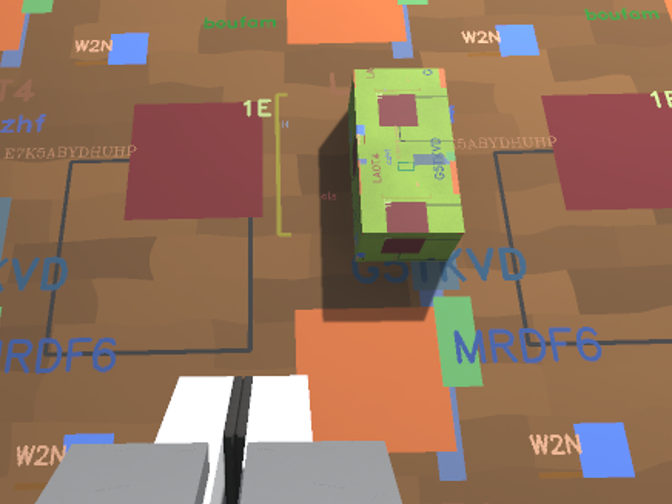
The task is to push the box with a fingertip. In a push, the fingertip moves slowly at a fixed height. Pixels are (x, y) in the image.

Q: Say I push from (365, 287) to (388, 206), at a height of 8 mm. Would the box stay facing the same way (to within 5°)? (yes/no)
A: yes
